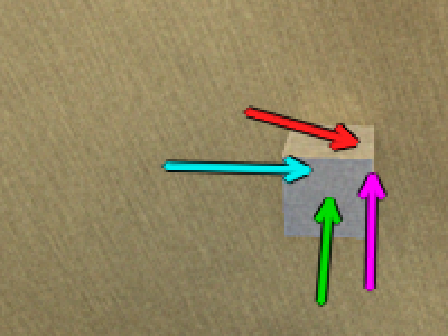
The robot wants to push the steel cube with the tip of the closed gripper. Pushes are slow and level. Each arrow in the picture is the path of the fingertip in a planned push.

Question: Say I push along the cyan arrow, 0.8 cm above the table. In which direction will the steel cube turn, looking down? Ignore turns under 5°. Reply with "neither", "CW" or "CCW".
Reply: neither
